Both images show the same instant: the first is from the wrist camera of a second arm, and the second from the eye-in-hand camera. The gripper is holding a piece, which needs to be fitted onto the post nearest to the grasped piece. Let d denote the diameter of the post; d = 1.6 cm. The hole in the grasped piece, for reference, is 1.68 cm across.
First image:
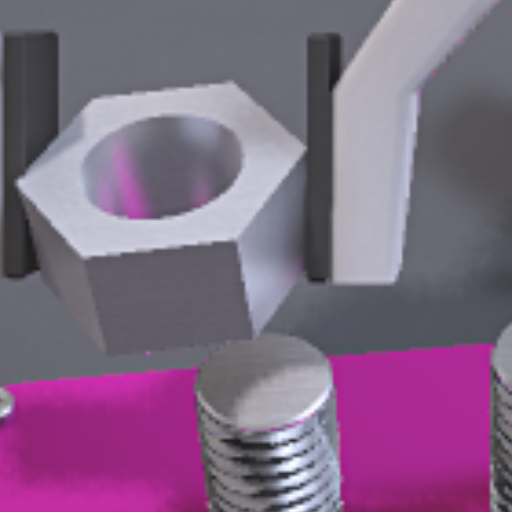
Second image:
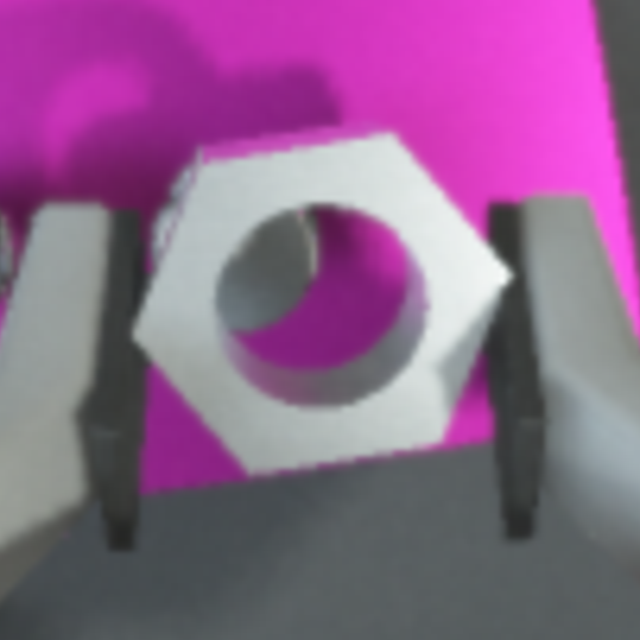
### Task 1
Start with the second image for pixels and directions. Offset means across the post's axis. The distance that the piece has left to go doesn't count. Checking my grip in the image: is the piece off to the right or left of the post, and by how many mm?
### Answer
Right, 7 mm
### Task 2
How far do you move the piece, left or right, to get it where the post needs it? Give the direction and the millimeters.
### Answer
7 mm left
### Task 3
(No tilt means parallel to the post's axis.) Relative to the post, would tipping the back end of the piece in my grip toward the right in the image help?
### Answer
No
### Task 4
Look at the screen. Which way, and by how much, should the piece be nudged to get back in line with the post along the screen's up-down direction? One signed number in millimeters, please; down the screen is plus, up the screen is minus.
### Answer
+2 mm
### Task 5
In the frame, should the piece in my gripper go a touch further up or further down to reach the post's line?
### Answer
down
